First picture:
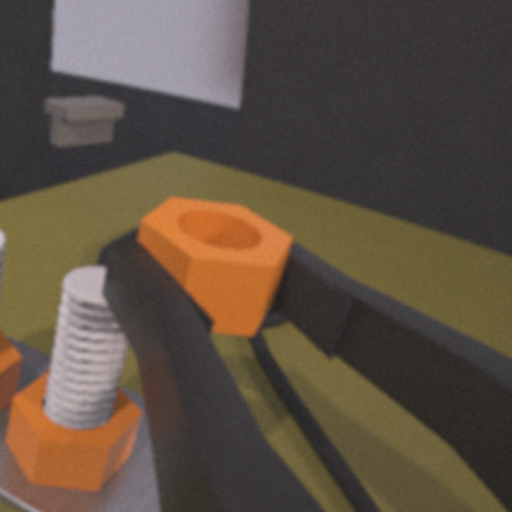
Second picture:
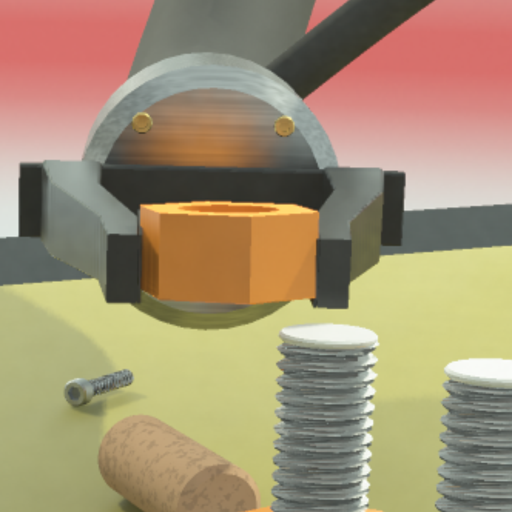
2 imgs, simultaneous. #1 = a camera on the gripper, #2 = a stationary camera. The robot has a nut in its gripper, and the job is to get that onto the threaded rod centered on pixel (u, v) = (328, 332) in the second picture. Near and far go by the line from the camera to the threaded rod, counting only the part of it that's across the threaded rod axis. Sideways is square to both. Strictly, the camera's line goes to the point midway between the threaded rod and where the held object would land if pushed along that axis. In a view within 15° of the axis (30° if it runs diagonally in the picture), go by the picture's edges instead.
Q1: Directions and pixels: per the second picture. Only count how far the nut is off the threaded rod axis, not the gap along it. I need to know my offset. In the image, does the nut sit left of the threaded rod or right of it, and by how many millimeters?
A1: Left of it, 20 mm
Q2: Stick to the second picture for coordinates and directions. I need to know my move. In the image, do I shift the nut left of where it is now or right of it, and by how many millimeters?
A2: Right of it, 20 mm
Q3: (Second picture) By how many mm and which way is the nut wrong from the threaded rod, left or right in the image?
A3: 20 mm left
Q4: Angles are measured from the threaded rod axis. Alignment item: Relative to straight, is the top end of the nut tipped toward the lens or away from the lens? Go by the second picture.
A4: The top end is tipped 3° away from the lens.
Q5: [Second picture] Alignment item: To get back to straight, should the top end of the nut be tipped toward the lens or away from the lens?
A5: The top end should be tipped 3° toward the lens.
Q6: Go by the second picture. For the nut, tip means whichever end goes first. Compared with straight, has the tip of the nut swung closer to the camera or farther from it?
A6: closer
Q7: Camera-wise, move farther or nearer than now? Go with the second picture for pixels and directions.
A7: Nearer
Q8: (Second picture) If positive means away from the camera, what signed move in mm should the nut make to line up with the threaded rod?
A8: -16 mm
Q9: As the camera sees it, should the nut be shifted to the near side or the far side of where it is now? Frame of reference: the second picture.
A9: the near side
